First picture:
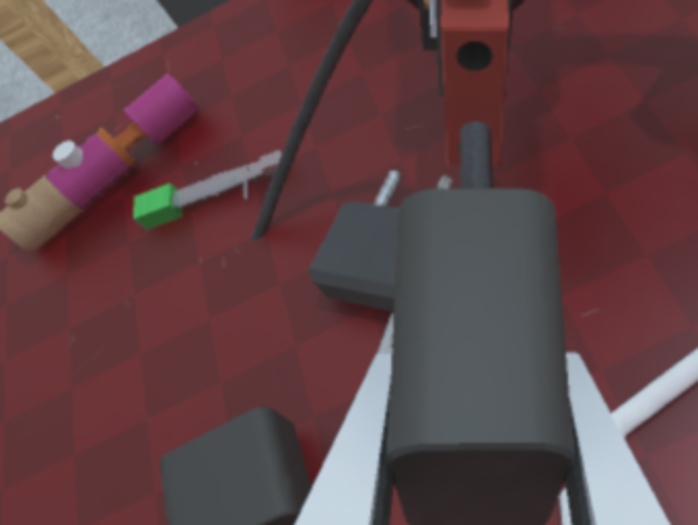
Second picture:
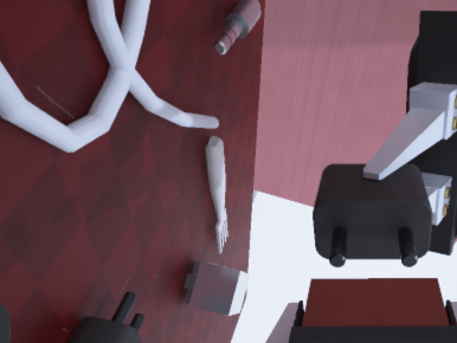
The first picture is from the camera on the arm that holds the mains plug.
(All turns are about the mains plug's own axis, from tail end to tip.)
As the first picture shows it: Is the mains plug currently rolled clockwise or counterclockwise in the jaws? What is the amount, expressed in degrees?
0°

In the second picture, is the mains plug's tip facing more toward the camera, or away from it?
Toward
